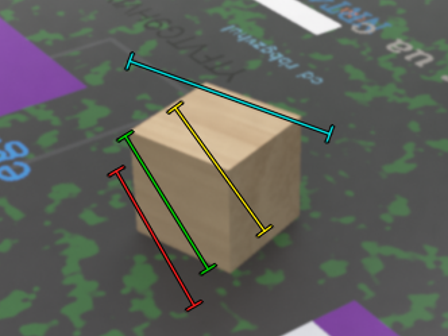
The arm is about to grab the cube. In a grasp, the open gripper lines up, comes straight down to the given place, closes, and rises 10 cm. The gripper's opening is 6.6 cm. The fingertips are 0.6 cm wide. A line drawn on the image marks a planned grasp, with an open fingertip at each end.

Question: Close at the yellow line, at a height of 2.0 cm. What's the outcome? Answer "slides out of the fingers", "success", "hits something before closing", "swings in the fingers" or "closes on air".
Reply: success
